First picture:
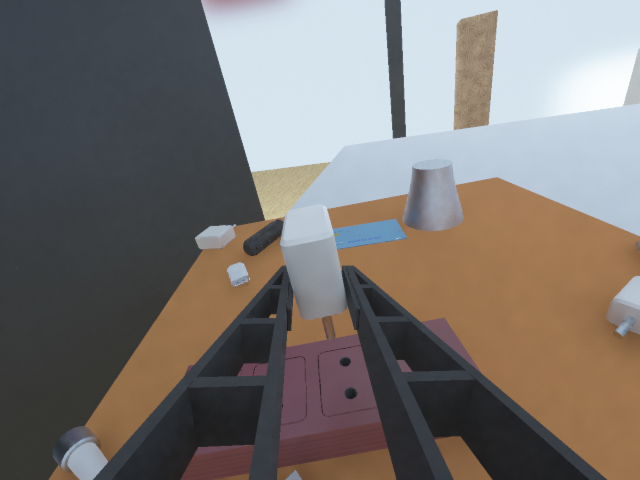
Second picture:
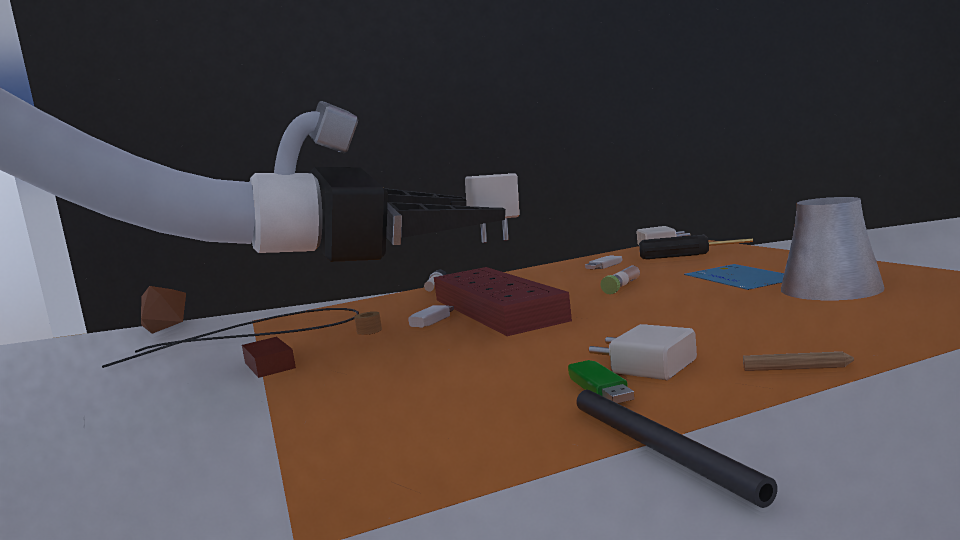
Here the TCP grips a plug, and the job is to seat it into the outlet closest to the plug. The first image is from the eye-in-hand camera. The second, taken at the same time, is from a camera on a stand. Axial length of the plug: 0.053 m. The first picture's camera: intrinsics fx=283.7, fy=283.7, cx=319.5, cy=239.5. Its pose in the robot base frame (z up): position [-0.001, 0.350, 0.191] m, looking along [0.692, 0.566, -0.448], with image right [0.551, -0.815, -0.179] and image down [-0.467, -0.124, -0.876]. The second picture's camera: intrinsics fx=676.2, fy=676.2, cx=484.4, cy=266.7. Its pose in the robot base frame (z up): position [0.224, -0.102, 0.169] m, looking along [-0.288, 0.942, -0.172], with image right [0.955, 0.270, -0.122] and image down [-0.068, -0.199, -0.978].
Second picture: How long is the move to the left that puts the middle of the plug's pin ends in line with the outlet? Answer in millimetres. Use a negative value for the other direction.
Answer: 0.8

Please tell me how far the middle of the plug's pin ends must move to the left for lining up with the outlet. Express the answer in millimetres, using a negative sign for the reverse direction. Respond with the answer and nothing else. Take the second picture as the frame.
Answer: 0.8

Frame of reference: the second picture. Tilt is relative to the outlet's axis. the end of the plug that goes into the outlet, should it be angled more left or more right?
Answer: right

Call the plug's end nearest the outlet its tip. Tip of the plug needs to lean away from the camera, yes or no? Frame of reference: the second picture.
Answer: Yes

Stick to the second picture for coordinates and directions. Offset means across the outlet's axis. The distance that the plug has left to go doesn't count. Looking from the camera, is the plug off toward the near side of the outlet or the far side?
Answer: Far side

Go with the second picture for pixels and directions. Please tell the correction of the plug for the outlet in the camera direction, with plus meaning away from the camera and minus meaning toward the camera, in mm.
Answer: -4.2 mm
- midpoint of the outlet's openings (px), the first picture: (347, 376)
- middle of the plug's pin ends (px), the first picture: (329, 323)
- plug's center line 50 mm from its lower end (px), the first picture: (307, 227)
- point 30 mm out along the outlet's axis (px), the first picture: (339, 335)
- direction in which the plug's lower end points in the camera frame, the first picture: [0.19, 0.90, 0.39]
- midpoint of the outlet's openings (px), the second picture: (499, 286)
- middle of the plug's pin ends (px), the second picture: (495, 241)
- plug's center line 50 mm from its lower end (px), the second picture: (491, 179)
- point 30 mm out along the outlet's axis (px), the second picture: (495, 250)
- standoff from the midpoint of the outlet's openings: 36.6 mm
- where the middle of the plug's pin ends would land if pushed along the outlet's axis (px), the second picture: (500, 285)
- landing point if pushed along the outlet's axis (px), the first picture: (340, 374)

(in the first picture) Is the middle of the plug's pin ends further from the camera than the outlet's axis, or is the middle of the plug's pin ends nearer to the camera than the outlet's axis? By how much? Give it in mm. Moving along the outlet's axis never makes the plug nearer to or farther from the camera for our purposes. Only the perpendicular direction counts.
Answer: further, 2.4 mm

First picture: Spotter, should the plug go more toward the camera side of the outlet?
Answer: Yes

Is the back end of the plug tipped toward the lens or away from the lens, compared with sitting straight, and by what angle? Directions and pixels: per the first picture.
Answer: Away from the lens, 3.7°

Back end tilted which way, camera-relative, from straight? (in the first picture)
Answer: Away from the camera.
